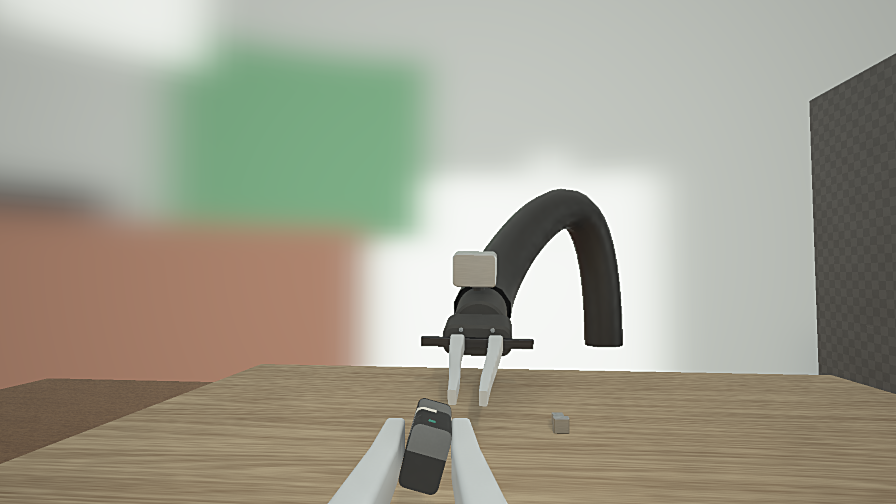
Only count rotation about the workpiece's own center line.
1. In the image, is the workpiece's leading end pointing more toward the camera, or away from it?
Away

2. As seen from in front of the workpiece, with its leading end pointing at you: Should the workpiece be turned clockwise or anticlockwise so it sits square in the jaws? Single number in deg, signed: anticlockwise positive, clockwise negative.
-16

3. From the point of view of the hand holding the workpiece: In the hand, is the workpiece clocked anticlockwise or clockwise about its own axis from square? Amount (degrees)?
Clockwise, 16°

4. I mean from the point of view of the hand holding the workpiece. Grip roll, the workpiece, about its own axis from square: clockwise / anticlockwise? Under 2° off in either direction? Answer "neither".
Clockwise
